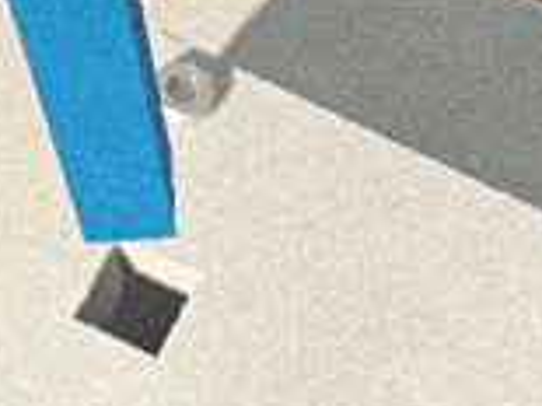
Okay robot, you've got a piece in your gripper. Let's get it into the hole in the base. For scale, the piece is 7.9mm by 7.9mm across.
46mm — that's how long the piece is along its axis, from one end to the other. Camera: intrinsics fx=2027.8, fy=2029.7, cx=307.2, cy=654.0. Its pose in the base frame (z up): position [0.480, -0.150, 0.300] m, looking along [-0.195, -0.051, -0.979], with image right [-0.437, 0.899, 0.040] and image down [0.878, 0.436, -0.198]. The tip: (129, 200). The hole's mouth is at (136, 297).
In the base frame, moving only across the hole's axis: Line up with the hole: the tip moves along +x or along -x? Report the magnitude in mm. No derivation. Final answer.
+x, 1.0 mm

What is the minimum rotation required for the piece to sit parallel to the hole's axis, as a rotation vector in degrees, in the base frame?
[-4, 0, 0]

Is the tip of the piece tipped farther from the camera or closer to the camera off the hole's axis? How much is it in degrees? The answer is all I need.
Closer, 2°

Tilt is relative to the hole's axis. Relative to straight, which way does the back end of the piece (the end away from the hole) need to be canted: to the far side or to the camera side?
Camera side

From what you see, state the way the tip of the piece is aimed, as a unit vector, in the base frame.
[0.00, 0.07, -1.00]

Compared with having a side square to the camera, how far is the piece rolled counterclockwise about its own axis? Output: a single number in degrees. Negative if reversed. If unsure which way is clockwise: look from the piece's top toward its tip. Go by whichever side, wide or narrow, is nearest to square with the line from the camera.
-11

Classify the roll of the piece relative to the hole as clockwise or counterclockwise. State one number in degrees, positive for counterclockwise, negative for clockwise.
29

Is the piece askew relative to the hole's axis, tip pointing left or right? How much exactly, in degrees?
Right, 4°

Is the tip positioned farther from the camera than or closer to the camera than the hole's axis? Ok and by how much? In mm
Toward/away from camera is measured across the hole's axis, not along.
Farther, 1.0 mm

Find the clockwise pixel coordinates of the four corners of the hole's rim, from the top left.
(116, 239), (198, 278), (157, 356), (74, 316)

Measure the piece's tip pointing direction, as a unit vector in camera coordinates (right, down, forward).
[0.03, 0.23, 0.97]

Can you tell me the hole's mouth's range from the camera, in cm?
19.8 cm

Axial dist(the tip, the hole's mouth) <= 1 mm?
No

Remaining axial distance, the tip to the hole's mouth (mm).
20.2 mm

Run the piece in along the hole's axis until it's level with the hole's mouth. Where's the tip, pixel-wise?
(139, 287)

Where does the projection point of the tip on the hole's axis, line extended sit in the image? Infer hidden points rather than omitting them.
(126, 210)

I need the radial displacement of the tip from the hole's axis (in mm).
1.0 mm
